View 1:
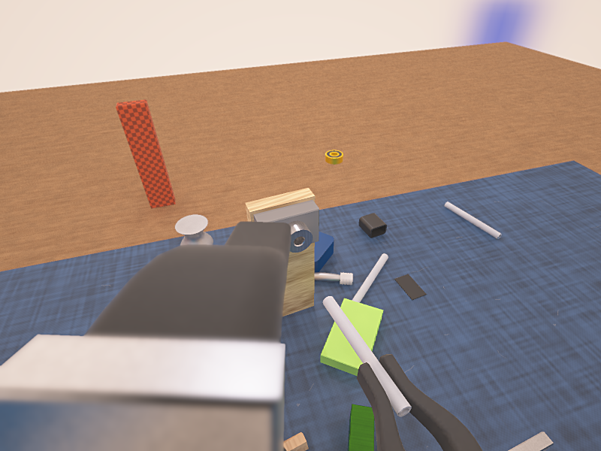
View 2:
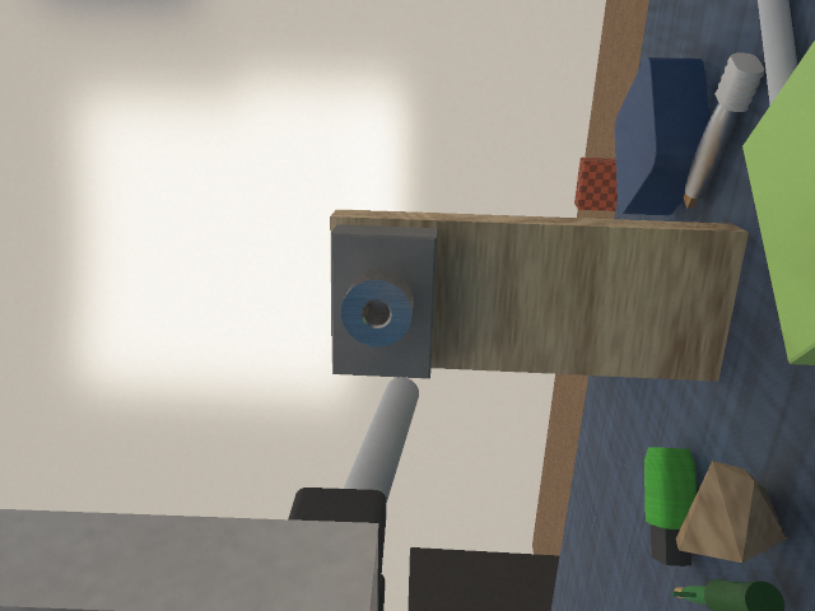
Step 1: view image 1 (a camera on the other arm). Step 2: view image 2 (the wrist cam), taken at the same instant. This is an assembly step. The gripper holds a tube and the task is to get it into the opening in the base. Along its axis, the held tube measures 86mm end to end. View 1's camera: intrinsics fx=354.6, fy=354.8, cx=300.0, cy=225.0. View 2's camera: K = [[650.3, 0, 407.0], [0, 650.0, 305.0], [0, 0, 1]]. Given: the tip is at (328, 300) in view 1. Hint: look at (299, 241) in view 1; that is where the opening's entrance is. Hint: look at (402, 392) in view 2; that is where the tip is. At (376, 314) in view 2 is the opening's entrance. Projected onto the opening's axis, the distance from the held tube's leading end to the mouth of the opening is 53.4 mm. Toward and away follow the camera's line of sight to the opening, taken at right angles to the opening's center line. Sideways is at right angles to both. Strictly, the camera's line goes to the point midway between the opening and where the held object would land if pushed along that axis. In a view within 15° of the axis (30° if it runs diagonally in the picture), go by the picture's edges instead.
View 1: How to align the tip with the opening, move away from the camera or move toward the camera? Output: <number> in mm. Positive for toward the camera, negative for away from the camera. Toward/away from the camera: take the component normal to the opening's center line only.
+10.5

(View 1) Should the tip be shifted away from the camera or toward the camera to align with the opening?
Toward

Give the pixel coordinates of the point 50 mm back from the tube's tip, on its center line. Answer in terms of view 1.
(366, 356)

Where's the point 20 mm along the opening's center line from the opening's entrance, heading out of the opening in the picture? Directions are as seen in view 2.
(369, 337)

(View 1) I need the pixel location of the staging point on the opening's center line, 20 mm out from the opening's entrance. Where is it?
(309, 257)

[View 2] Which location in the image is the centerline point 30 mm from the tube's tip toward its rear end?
(378, 457)

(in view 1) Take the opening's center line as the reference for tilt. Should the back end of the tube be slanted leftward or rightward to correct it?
It should be slanted leftward.

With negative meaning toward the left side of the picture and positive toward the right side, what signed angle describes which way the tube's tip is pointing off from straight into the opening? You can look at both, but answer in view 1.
-3°

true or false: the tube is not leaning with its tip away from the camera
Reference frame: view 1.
false

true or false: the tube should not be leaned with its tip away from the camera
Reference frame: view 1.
true

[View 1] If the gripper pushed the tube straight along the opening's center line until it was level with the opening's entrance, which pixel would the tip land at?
(299, 252)

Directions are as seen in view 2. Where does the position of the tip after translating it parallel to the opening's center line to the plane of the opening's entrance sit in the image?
(412, 316)
